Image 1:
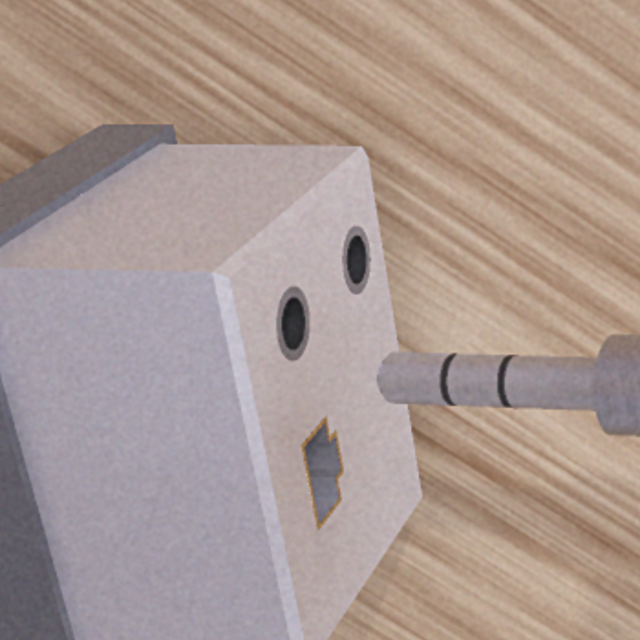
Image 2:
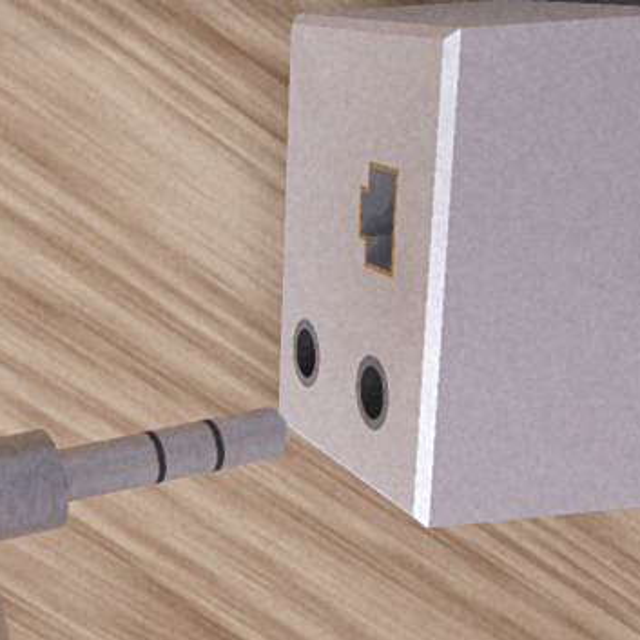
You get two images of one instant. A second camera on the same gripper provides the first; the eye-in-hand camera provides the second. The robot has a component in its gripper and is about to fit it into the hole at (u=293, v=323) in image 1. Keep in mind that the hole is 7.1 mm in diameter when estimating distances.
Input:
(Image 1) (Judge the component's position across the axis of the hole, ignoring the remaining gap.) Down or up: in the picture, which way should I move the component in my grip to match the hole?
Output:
up
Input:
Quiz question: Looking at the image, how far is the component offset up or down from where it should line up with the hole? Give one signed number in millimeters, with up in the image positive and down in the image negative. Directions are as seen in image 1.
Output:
-6.5 mm
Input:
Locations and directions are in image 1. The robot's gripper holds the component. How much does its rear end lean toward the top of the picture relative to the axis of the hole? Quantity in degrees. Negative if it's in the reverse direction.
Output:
0.0
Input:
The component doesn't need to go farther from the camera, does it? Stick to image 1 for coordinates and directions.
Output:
Yes, it does.
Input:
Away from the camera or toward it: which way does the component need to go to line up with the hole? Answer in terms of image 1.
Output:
away
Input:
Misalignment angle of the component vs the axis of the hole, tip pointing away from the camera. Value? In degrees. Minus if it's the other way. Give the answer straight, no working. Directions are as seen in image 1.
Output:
8.7
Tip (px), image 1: (386, 377)
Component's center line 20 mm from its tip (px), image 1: (536, 382)
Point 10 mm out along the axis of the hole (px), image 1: (366, 325)
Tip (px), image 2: (279, 430)
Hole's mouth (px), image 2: (372, 392)
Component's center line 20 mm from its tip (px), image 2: (127, 462)
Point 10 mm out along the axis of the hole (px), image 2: (298, 399)
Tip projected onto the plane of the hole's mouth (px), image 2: (420, 417)
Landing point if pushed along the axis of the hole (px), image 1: (248, 373)
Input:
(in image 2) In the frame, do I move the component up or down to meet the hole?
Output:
up
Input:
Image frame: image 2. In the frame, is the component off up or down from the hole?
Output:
down
